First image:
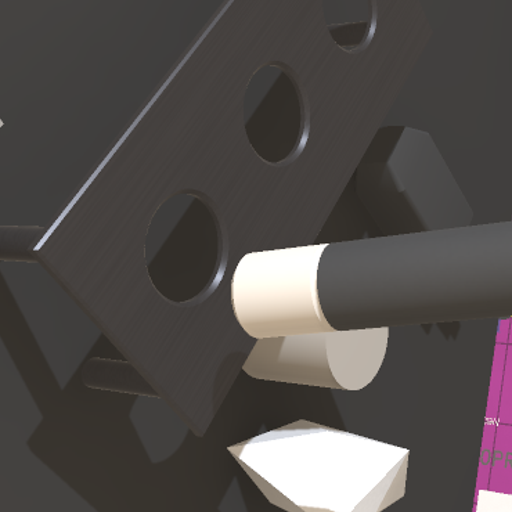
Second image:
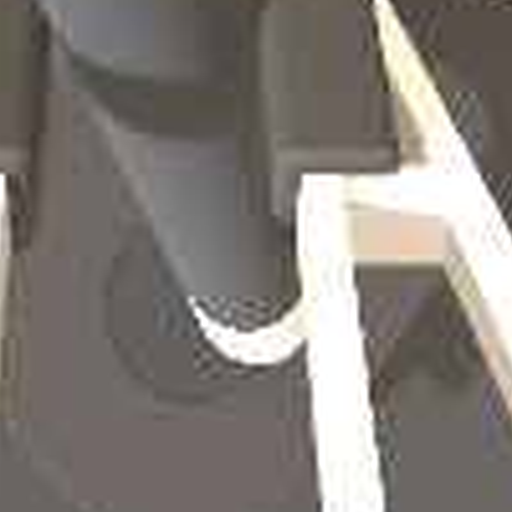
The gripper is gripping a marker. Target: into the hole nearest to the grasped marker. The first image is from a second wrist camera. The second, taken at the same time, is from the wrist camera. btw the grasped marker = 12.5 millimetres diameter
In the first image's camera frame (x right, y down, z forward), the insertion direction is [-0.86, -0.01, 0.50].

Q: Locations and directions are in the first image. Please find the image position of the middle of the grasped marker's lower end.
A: (250, 295)

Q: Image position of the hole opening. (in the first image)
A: (188, 248)

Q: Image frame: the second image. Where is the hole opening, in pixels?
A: (189, 303)

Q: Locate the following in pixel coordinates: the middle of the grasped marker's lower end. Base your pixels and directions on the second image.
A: (258, 292)

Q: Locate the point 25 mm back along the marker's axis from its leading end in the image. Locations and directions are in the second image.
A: (233, 222)

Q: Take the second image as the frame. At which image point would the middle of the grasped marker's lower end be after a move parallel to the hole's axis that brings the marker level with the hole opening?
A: (251, 299)

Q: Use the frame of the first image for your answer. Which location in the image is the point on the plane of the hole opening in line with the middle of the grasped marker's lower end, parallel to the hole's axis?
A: (188, 291)

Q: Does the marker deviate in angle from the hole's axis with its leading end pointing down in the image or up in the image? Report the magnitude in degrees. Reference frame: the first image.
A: 8.5° down

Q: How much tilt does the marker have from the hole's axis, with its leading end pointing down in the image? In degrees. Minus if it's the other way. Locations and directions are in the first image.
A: 8.5

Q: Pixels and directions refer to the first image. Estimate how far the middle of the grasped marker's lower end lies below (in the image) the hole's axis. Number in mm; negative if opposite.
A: 7

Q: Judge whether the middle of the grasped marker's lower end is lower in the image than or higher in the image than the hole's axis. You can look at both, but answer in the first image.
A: Lower

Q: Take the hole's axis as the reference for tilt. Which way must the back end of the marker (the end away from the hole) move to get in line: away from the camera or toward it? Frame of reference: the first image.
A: Toward it

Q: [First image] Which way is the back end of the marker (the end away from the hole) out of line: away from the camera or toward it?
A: Away from the camera
